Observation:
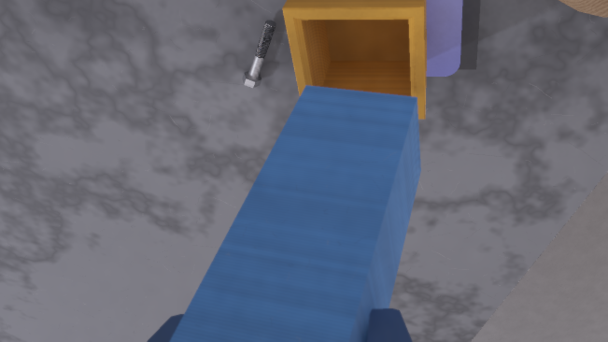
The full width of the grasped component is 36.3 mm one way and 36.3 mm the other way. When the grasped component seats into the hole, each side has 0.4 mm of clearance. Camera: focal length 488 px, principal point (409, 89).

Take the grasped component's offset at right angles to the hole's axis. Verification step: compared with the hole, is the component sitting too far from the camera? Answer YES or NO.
YES
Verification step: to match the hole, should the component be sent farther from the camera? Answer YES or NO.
NO
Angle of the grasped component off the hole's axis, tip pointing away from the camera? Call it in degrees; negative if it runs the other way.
-9
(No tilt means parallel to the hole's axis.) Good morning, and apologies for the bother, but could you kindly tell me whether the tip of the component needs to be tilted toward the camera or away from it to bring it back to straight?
Away
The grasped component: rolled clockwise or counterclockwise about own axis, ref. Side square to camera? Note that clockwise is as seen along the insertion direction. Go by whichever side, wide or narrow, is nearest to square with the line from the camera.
Counterclockwise
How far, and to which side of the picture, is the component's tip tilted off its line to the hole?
7° to the right
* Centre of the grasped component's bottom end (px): (366, 130)
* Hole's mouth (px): (358, 68)
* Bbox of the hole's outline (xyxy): [299, 22, 411, 109]
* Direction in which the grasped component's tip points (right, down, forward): [0.20, -0.67, 0.71]
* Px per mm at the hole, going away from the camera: 2.3
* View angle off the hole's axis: 34 degrees
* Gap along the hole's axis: 21.3 mm
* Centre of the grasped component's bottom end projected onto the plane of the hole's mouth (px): (373, 93)
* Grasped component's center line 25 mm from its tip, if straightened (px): (357, 184)
